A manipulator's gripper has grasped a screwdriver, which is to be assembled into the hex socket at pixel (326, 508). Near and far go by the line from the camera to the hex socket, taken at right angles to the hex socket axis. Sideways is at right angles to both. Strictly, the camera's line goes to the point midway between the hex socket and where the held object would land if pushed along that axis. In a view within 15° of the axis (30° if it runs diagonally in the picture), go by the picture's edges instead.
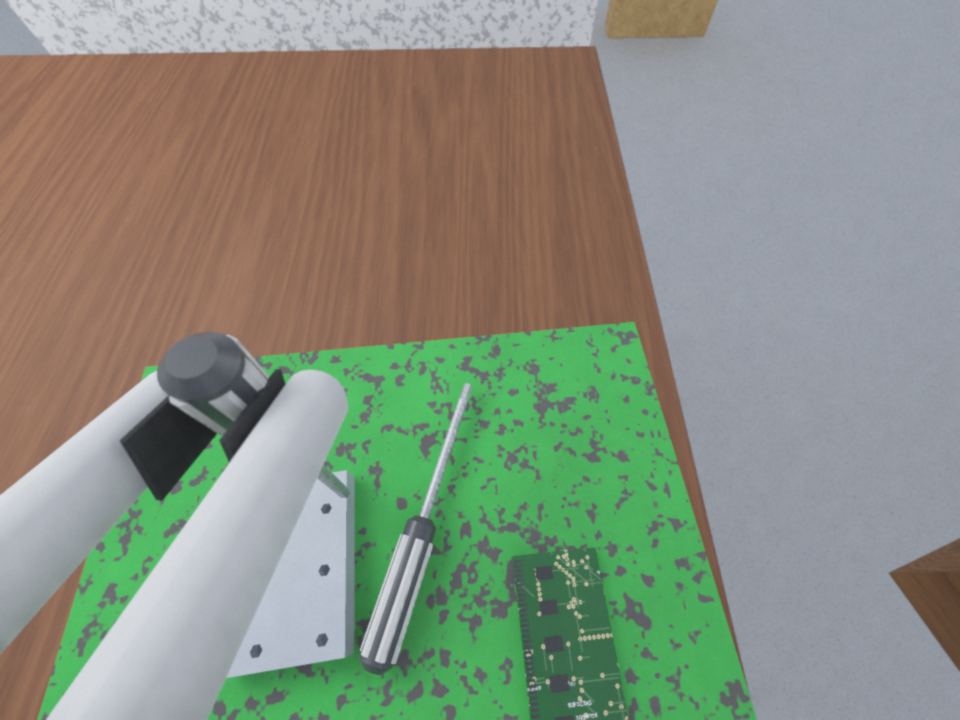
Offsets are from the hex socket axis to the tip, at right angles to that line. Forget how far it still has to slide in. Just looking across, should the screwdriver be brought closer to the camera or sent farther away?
farther away

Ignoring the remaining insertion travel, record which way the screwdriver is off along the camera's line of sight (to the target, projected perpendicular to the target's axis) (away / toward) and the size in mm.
Toward, 7 mm

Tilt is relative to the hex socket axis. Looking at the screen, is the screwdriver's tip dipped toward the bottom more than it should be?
Yes

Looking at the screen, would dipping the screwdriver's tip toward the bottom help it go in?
No

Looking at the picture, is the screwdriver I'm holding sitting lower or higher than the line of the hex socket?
higher

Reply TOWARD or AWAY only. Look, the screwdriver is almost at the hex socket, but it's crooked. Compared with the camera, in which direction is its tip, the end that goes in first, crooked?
AWAY

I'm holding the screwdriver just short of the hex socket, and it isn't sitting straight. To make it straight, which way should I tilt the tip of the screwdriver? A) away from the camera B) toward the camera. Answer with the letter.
B

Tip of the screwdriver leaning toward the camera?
No
